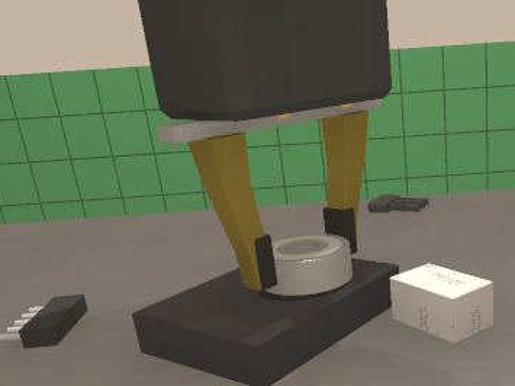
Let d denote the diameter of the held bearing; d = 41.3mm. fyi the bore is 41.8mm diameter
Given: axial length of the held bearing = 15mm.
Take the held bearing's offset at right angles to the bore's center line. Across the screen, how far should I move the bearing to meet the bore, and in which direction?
2.4 mm to the left
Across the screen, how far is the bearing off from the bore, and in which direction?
2.4 mm to the right
